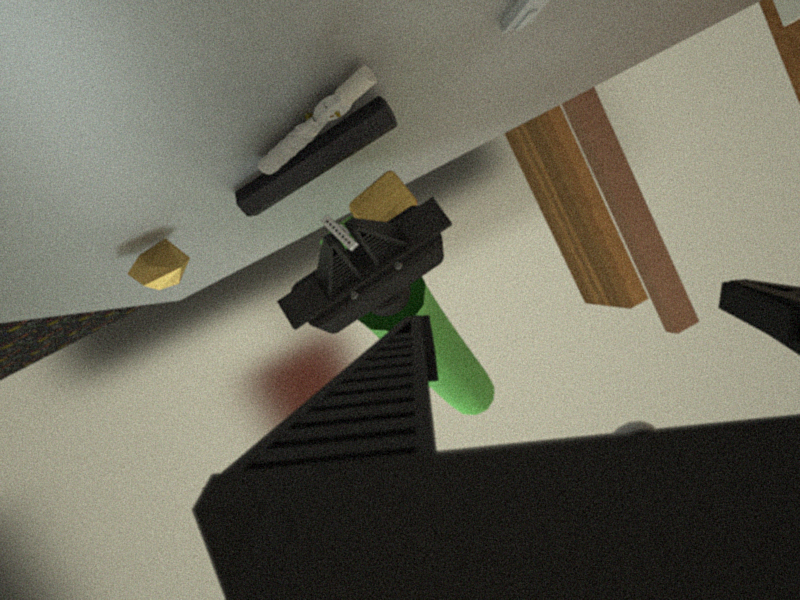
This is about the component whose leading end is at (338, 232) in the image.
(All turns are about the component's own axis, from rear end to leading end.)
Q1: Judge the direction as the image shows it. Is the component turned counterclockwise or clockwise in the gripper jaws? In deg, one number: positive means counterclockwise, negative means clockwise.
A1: 12
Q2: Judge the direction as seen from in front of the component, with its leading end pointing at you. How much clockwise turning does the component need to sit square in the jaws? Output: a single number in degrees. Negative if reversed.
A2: 12
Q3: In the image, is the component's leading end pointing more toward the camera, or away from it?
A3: toward
